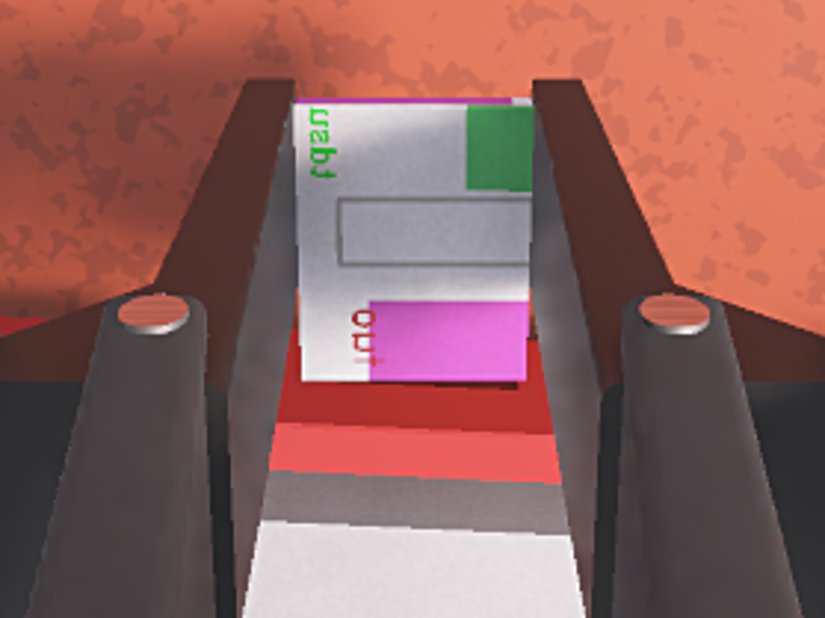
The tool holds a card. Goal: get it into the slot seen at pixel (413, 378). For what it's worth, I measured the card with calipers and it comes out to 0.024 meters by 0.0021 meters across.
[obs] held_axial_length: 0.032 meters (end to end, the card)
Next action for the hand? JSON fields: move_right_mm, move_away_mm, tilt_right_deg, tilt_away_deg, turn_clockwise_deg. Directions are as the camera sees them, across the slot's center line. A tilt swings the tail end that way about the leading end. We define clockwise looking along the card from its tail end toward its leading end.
{"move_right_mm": 0.0, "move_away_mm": 17.3, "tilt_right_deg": 2, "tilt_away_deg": 2, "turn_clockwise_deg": 2}
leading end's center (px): (413, 375)
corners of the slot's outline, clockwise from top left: (311, 366), (517, 376), (518, 390), (308, 380)
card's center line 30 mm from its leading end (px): (414, 119)
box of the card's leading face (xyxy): [301, 370, 525, 381]
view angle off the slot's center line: 60°
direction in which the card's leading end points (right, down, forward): [0.00, 0.94, 0.35]
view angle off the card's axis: 57°

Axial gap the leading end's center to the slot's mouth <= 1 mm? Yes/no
no
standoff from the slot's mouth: 10.4 mm
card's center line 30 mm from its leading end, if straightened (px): (424, 115)
